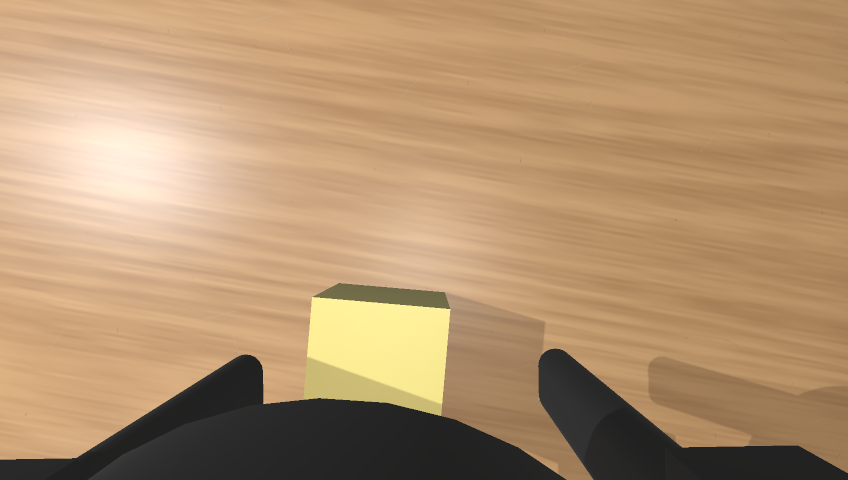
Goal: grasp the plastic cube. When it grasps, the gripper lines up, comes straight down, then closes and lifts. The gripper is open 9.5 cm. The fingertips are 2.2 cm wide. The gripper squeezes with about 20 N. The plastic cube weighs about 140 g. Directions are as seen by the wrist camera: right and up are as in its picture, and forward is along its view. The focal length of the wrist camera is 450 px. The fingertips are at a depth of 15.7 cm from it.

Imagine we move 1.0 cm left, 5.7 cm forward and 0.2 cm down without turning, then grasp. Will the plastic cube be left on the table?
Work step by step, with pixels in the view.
Open fingertips: [286, 349] and [486, 345]
Their height above the table: 1.2 cm
Way in: clear.
The fingers overlap it by 4.1 cm from their tips.
Width at the pads: 5.4 cm
Once gripped, the pads press on it about 5° from head-on.
Weight: about 140 g
Center of mass: [382, 354], 0.1 cm horizontally from the middle of where it's gripped
The pads can hold that.
Answer: No
